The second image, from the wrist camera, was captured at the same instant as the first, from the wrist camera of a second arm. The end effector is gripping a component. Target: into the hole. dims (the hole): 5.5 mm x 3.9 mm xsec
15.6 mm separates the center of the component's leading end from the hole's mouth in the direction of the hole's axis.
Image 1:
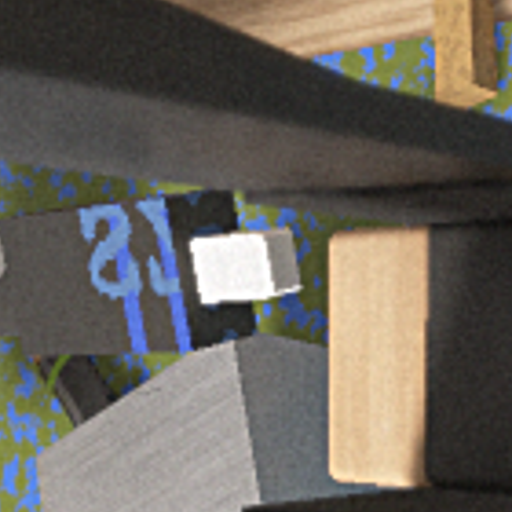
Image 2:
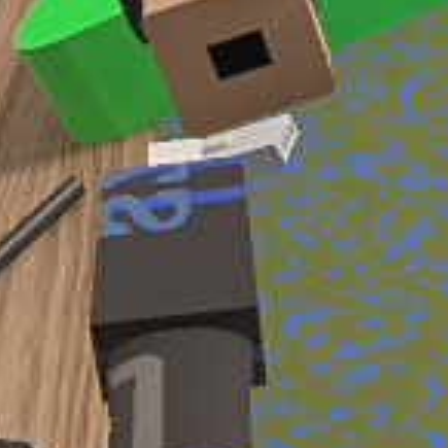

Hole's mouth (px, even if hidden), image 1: (414, 355)
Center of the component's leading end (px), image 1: (282, 262)
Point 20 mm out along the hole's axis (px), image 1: (243, 355)
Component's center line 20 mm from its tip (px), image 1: (126, 274)
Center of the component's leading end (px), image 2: (176, 154)
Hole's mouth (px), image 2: (239, 55)
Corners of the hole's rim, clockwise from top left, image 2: (208, 47), (259, 30), (271, 63), (220, 79)
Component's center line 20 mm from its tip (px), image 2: (178, 265)
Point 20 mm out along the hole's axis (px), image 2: (249, 151)
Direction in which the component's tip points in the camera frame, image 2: [-0.01, -0.38, 0.93]
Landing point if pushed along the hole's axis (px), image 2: (176, 79)
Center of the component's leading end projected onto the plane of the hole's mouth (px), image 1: (419, 254)

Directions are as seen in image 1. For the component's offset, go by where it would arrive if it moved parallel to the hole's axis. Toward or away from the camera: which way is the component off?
Away from the camera

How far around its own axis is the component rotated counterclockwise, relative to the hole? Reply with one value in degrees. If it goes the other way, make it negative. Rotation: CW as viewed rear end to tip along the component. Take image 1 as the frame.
-12

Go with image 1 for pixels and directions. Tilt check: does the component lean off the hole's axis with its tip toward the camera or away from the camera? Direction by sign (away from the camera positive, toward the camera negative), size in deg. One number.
+3

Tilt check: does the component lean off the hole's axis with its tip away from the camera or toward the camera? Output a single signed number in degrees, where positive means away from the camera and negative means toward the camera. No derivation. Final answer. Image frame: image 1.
+3
